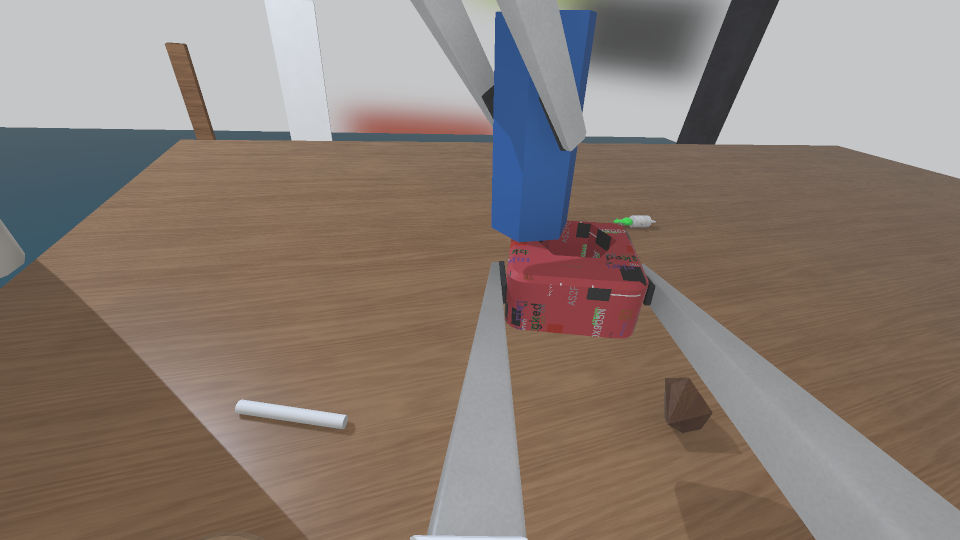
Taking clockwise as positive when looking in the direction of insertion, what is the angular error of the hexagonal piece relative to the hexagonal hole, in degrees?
-16°

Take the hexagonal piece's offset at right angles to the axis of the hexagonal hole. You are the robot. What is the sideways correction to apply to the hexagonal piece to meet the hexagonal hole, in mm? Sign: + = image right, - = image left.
+19 mm

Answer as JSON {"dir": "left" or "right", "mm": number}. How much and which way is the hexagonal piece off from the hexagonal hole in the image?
{"dir": "left", "mm": 19}

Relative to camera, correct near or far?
Near

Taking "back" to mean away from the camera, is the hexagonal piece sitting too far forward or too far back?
too far back

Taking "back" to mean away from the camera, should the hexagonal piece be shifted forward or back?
forward
